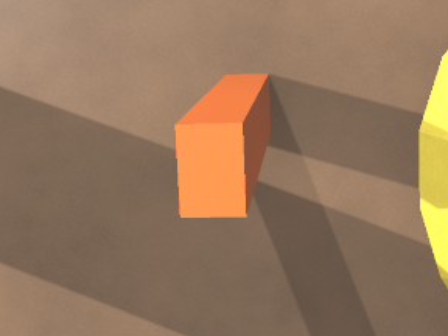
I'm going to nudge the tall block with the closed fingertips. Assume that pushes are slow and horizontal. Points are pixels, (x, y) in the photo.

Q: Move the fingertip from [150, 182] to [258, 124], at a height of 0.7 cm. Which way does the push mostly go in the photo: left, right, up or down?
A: right

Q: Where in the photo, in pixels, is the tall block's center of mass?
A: [234, 130]

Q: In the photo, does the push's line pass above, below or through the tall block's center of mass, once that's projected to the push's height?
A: Below it

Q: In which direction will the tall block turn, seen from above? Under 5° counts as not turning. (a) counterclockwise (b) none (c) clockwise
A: a
